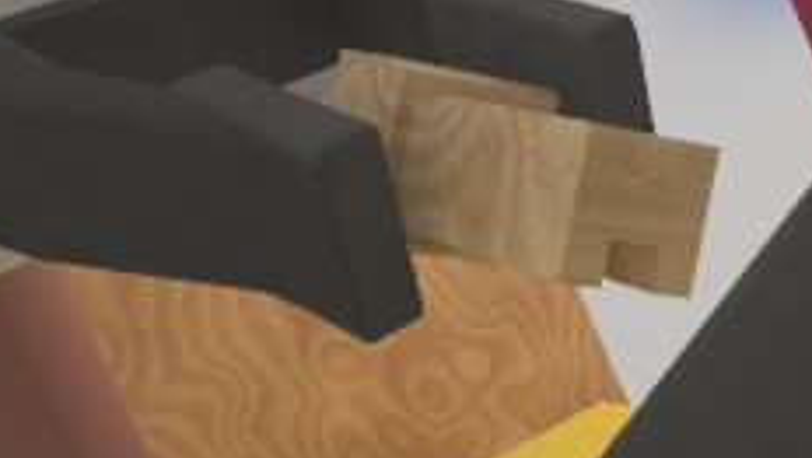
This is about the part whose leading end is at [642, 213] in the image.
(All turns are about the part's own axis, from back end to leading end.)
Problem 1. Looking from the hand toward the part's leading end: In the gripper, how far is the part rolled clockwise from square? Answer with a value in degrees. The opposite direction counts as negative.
-32

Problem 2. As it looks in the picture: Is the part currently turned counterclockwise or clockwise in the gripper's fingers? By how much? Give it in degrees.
clockwise, 32°

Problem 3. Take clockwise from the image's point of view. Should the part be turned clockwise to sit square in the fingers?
no
